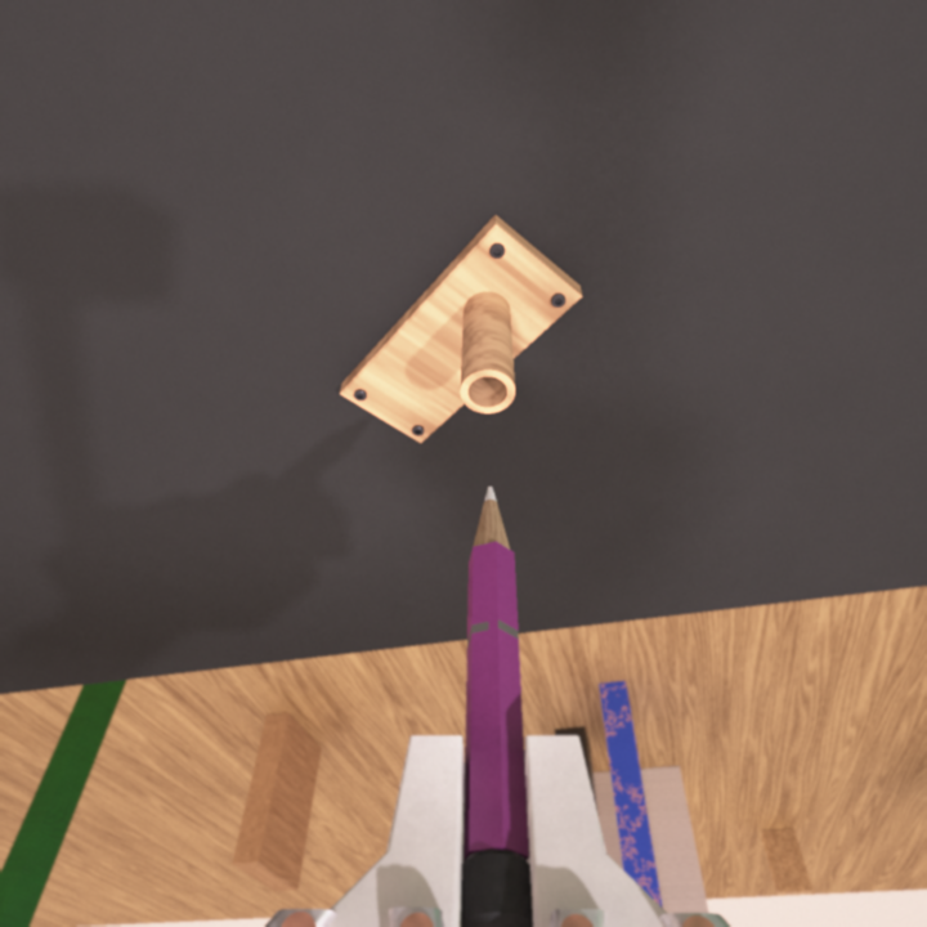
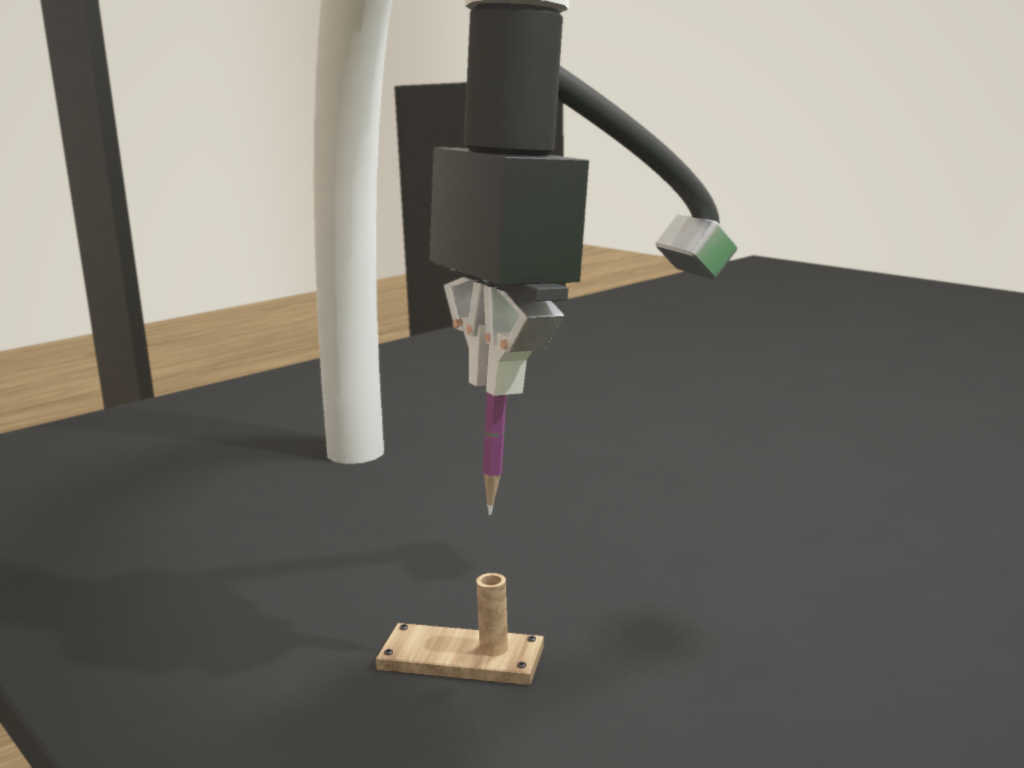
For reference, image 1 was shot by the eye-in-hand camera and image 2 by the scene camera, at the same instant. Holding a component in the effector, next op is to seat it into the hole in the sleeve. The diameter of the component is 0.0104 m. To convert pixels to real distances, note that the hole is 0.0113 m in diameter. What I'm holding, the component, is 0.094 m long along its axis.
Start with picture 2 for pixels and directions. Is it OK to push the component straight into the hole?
No. Tilt the component's tail end 5.2 deg to the left and 2.6 deg nearer to the camera, pivoting on its leading end. Move the component 0.8 mm to the left. Then guide it straight in.
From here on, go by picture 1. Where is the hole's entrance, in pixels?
[487, 392]
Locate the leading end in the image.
[490, 488]
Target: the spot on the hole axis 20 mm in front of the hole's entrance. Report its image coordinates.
[488, 440]
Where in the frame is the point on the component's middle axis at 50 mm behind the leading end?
[492, 662]
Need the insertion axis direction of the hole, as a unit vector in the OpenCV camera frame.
[0.02, -0.70, 0.71]
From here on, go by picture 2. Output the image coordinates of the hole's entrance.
[491, 580]
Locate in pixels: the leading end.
[489, 514]
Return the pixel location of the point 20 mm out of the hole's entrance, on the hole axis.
[489, 546]
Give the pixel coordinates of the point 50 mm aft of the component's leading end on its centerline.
[495, 423]
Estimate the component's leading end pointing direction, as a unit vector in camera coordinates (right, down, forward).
[-0.06, 0.97, 0.25]
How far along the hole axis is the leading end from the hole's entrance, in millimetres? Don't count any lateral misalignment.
38.0 mm
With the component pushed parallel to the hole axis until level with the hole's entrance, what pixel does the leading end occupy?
[492, 580]
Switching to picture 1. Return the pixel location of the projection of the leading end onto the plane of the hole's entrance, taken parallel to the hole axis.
[489, 390]
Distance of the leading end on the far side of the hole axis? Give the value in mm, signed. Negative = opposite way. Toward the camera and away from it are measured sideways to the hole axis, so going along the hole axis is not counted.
-0.7
